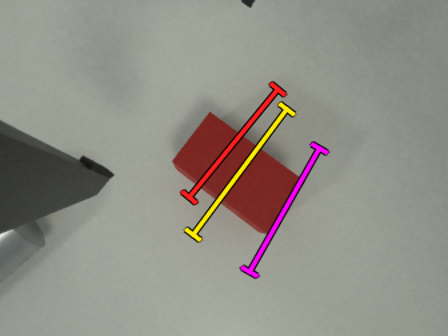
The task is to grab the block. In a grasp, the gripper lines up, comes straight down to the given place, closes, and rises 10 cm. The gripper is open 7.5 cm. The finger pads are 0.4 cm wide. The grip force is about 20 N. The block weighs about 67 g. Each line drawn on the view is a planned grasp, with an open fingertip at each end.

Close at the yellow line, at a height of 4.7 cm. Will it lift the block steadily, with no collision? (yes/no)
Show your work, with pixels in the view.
Open fingertips: (193, 234) and (286, 109)
Way in: clear.
Between the pads: nothing. They close 0.5 cm short of it.
Answer: no
